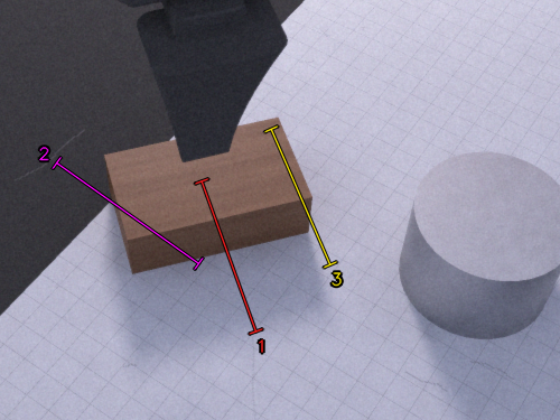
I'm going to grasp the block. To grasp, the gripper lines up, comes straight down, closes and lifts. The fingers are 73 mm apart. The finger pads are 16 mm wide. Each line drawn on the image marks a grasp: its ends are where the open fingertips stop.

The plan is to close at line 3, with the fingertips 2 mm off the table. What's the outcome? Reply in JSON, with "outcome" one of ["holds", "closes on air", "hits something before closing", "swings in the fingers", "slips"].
{"outcome": "holds"}
